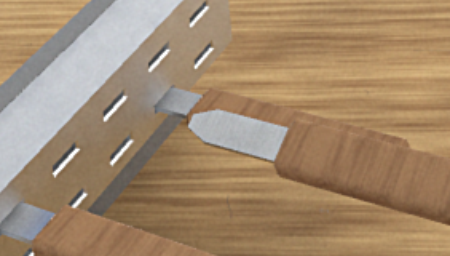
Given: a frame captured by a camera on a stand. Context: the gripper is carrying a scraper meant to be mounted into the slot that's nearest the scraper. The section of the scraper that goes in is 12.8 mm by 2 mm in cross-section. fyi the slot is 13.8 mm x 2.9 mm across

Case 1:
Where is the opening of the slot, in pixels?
[115, 104]

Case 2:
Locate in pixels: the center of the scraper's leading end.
[191, 121]

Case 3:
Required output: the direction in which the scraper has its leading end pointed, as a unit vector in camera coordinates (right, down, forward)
[-0.87, -0.15, 0.47]

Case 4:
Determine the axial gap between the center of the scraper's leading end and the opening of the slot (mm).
30.0

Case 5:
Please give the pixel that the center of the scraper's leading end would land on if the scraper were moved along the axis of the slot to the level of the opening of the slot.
[117, 100]

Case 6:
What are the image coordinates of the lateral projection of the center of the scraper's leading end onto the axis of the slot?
[188, 125]

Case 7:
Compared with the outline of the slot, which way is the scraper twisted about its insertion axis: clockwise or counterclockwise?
It's twisted counterclockwise.

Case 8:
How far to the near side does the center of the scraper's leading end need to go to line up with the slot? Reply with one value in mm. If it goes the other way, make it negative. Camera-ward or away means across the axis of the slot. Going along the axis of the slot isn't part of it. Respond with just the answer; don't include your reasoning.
1.1

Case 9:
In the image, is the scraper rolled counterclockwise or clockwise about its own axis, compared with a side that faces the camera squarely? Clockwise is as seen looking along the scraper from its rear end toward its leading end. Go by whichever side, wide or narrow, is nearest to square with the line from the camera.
Clockwise

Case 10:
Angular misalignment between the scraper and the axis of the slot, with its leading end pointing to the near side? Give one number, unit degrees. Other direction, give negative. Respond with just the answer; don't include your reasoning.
1
